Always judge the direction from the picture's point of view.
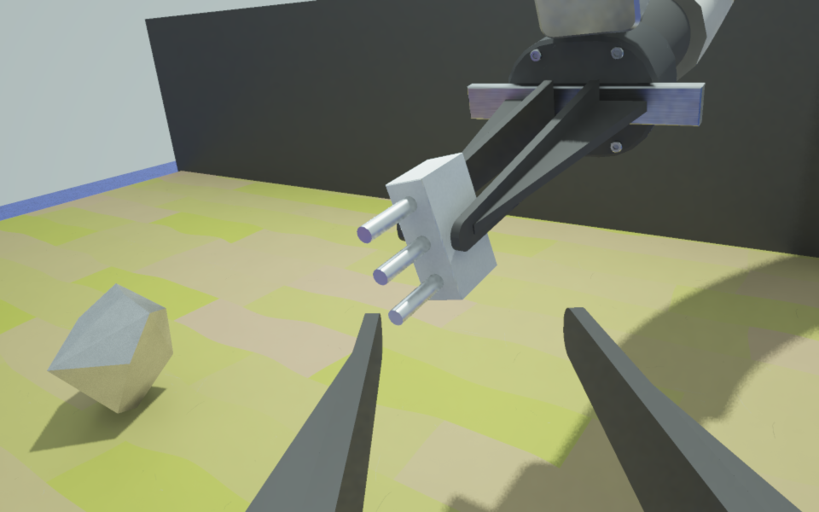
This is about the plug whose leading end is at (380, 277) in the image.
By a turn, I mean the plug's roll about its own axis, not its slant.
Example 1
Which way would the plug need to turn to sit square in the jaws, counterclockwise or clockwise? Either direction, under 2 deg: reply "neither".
clockwise
